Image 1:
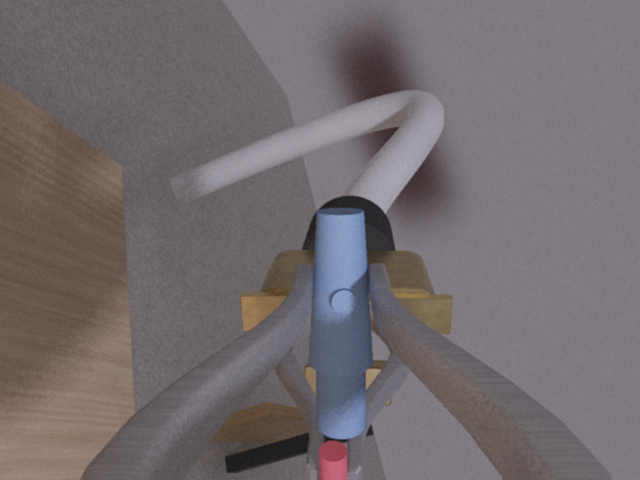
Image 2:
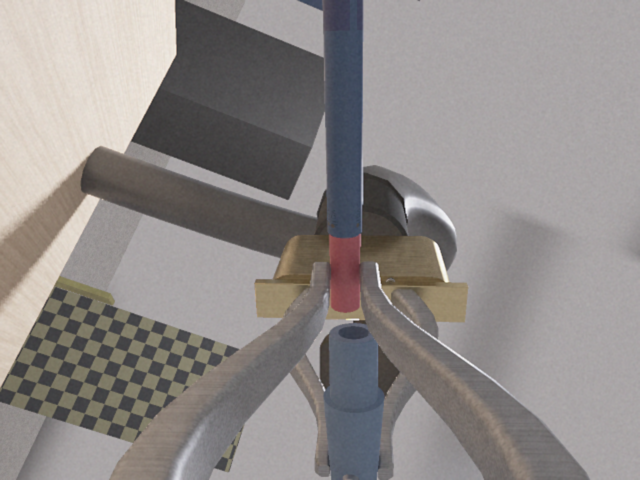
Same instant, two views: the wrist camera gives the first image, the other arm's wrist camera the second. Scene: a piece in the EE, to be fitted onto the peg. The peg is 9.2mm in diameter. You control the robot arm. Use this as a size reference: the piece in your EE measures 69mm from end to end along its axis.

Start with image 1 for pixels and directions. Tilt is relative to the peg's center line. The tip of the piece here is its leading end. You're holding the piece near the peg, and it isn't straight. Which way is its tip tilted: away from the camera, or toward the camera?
toward

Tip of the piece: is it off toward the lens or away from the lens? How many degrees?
Toward the lens, 8.2°

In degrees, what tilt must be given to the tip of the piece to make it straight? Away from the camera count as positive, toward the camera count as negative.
+8.2°

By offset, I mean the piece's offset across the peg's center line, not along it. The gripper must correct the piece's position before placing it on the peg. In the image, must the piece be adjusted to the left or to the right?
To the left

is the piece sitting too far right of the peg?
yes

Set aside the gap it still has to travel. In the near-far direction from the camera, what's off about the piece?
It's too far from the camera.

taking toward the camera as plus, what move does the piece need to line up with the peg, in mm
+2 mm
